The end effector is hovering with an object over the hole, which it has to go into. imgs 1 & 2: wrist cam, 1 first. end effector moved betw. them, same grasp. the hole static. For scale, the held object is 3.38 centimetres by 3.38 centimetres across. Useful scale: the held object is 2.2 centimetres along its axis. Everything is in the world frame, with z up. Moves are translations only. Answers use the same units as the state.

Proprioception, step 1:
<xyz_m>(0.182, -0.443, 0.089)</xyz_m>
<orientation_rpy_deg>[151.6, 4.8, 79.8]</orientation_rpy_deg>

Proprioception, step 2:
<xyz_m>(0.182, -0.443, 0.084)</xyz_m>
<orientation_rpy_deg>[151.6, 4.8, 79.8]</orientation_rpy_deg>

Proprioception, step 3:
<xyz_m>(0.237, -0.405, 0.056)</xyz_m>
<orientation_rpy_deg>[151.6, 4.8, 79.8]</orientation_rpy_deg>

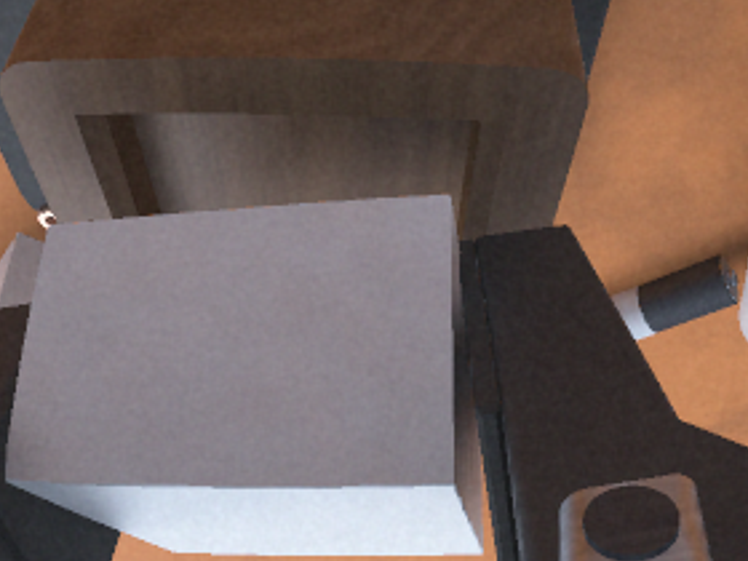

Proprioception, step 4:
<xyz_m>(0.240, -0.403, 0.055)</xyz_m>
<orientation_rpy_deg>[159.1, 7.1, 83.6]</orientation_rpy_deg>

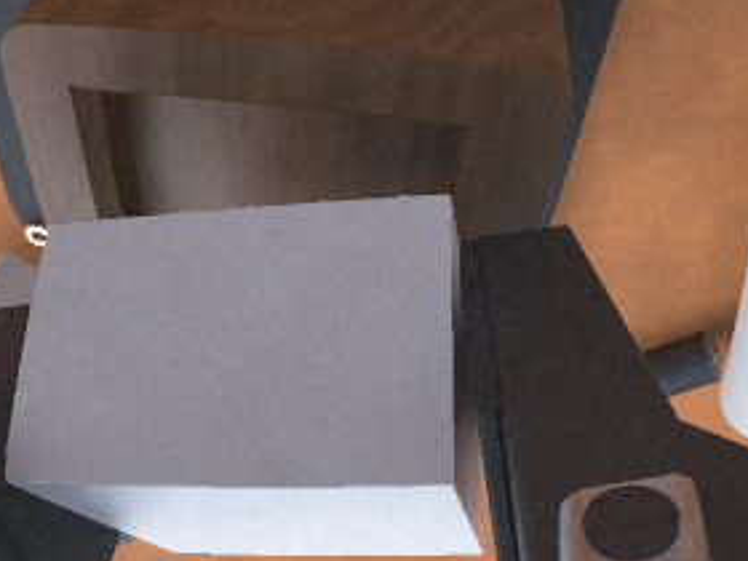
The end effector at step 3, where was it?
(0.237, -0.405, 0.056)
